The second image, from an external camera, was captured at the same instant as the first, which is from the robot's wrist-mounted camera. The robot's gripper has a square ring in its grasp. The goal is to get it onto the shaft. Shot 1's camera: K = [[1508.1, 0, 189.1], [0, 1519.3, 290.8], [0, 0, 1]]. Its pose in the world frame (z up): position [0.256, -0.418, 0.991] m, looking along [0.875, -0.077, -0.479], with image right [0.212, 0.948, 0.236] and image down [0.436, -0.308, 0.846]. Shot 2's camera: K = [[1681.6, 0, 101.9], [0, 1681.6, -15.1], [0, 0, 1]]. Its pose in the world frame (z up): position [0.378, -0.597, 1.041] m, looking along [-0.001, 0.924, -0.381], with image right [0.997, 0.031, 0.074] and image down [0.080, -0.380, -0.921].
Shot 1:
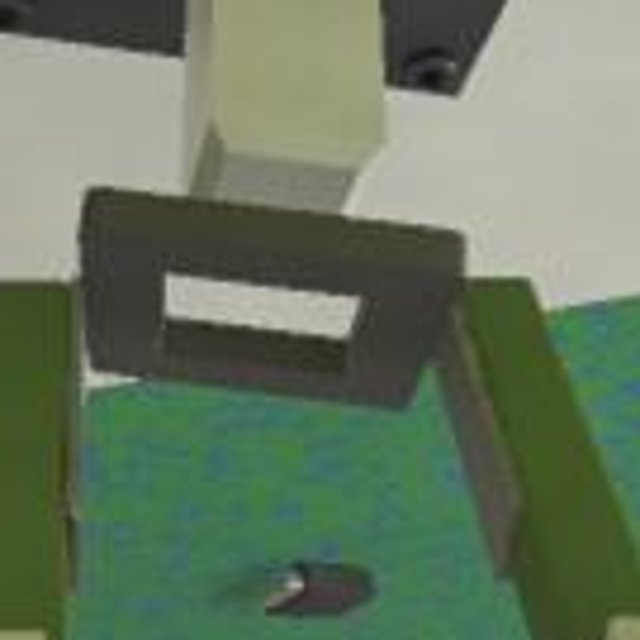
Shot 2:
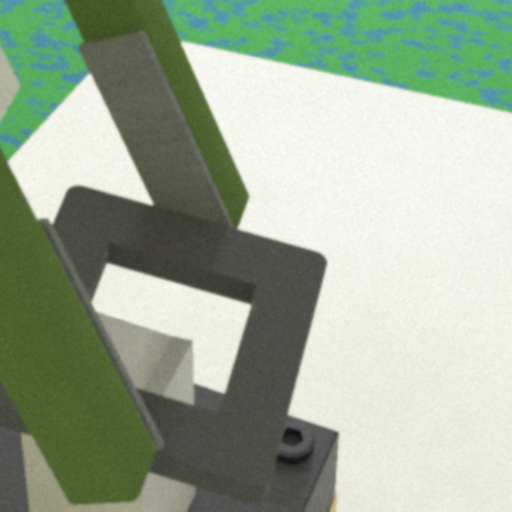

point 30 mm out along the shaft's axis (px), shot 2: [95, 182]
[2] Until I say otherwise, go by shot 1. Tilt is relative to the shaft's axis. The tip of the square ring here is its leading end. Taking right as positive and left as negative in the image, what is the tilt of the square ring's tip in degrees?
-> 6°
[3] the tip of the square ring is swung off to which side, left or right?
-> right
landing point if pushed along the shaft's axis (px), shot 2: [159, 374]
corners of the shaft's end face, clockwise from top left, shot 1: [227, 151], [361, 169], [326, 245], [201, 229]
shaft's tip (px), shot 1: [279, 200]
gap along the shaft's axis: 5.4 mm
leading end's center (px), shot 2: [158, 344]
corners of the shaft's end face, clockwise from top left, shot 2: [82, 306], [172, 335], [131, 409], [37, 377]
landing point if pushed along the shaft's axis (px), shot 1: [262, 242]
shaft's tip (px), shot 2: [105, 356]
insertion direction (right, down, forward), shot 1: [0.03, -0.84, 0.53]
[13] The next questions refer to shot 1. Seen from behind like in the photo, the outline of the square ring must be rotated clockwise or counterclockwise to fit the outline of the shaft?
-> clockwise
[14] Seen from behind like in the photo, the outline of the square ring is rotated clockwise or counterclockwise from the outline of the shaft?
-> counterclockwise
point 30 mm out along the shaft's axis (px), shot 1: [280, 484]
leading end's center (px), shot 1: [262, 288]
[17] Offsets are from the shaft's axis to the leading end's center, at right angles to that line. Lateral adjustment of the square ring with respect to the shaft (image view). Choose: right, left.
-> Right
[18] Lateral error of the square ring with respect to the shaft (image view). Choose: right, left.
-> Left
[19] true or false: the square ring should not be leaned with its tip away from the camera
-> false
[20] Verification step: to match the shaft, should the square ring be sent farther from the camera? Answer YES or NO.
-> NO
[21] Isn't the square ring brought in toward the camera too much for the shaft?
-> No
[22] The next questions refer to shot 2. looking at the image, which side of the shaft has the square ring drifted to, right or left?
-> right
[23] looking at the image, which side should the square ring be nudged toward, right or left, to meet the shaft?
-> left
